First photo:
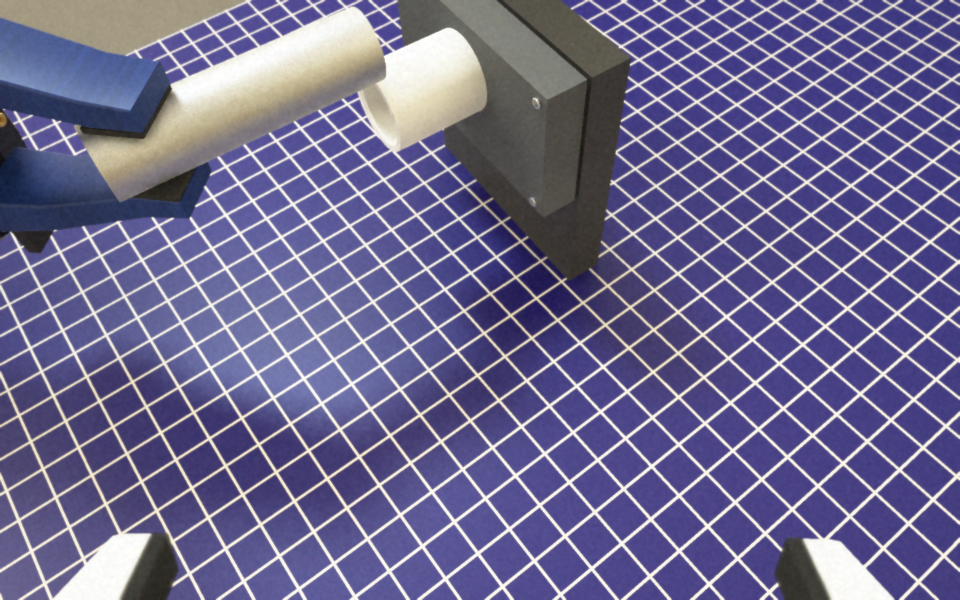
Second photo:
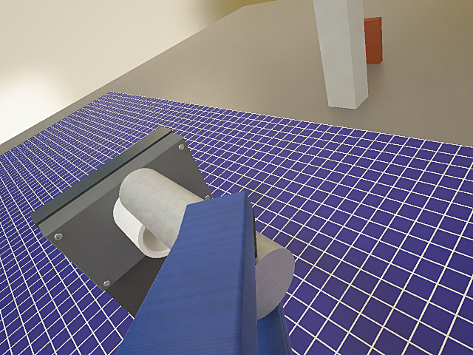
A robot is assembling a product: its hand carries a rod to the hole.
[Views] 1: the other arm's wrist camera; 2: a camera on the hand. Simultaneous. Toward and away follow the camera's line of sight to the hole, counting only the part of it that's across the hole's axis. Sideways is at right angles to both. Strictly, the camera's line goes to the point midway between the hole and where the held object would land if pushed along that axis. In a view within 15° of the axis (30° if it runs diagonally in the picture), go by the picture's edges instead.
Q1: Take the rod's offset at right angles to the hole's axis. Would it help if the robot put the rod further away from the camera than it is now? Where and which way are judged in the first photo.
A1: Yes

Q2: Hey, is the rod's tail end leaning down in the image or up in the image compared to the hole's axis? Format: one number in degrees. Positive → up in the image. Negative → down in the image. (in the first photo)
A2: 0

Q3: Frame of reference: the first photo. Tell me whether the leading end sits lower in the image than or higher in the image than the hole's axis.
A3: higher

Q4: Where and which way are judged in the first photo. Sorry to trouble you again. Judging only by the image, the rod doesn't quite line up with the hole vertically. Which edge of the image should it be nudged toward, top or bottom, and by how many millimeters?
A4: Bottom, 22 mm

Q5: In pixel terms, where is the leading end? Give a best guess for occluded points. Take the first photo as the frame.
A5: (367, 44)

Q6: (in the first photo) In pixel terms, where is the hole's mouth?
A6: (377, 111)

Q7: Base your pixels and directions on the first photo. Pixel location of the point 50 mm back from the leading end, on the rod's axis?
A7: (234, 103)

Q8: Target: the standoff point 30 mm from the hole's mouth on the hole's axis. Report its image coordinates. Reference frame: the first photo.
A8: (307, 144)

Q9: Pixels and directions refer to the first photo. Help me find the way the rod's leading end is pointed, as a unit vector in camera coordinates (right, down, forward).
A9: [0.83, -0.48, 0.28]

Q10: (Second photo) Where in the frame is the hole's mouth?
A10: (164, 232)

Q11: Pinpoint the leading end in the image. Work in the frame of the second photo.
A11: (142, 190)

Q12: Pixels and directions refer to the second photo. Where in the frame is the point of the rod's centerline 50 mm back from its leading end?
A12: (192, 227)

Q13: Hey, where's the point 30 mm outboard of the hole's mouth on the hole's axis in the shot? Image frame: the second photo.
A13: (191, 255)

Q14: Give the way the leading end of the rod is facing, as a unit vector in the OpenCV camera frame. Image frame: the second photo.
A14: [-0.65, -0.29, 0.70]

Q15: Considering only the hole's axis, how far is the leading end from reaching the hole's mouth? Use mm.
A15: 0 mm

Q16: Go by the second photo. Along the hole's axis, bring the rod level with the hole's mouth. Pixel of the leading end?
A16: (142, 190)

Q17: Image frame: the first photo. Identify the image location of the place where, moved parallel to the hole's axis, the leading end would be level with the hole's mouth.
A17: (367, 44)
